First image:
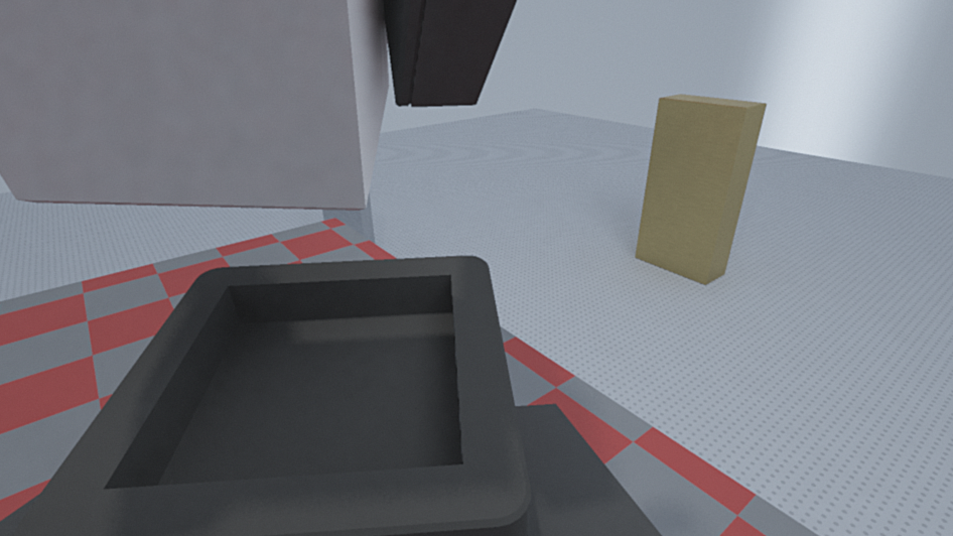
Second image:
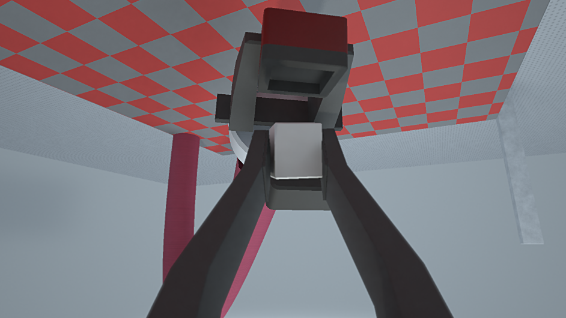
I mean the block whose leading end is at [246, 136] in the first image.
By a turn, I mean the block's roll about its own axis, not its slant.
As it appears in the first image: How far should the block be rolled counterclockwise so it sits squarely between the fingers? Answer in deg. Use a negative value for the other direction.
10
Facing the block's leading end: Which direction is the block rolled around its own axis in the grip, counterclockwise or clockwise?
counterclockwise
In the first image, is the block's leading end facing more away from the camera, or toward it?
away
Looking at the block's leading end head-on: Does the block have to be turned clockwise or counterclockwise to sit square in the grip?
clockwise
